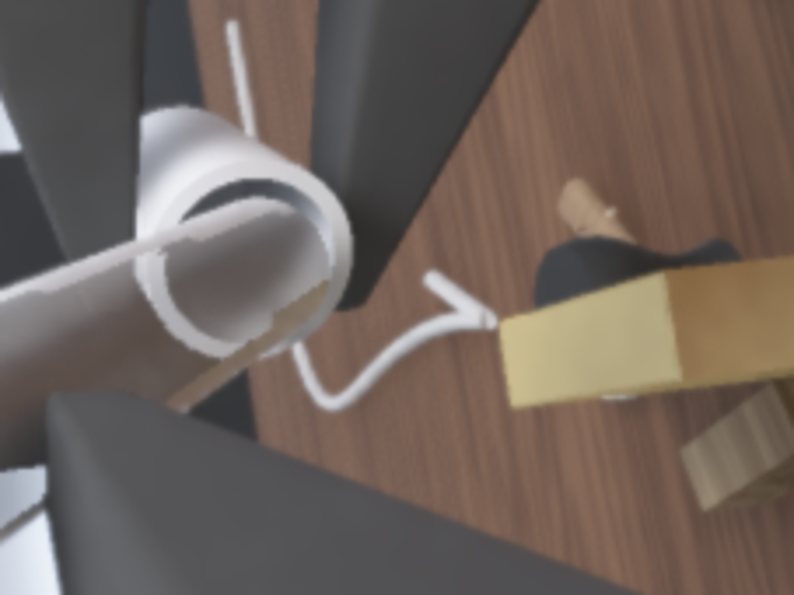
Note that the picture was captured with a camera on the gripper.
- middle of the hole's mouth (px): (249,262)
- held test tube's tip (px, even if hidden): (260,268)
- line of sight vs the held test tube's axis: 20 deg
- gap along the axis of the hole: 5.0 mm
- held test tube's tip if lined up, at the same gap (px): (260,273)

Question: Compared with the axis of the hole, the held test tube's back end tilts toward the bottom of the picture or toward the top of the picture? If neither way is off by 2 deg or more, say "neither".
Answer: up

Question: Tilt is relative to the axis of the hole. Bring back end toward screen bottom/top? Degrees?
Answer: Toward screen bottom, 3°

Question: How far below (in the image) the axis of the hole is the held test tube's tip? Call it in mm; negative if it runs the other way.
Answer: -0.6

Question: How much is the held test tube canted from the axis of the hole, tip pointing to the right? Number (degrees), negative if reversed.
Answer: 32

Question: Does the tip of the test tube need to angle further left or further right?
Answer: Further left
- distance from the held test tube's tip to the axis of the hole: 0.6 mm
